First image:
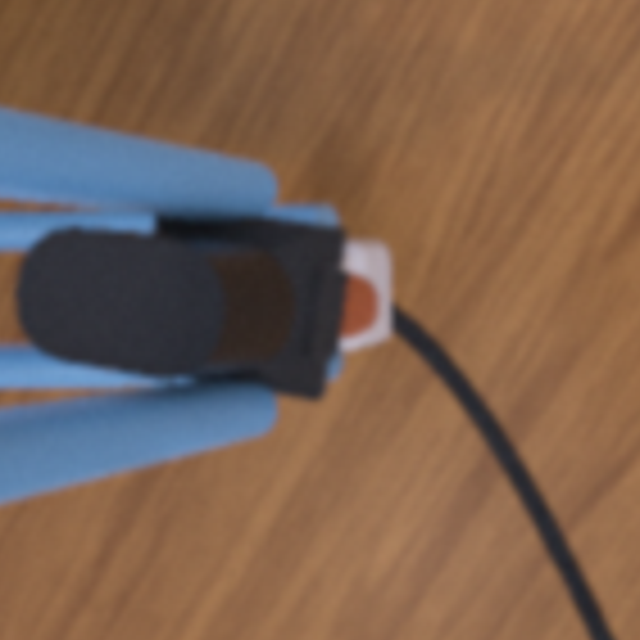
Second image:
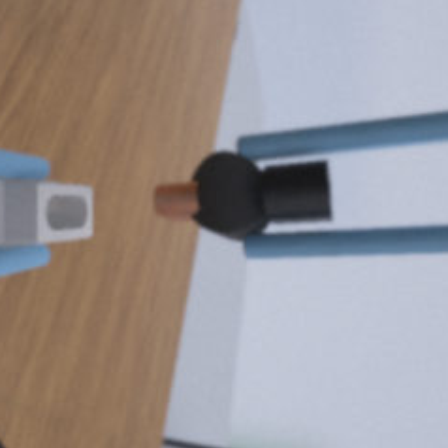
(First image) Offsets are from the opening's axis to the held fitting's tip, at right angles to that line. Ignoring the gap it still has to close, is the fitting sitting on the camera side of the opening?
Yes
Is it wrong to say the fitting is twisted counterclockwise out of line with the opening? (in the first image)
Yes
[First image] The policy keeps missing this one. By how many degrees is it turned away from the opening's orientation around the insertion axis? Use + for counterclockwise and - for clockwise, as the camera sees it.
-8.9°
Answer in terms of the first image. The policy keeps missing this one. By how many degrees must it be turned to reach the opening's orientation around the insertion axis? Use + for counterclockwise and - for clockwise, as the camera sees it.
8.9°
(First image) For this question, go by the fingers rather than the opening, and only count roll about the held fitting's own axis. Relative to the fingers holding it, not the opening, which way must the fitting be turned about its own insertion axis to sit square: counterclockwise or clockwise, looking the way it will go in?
Counterclockwise
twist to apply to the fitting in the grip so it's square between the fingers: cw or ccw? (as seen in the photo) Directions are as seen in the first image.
ccw
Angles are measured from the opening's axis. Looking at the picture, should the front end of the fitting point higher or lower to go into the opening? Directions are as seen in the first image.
higher
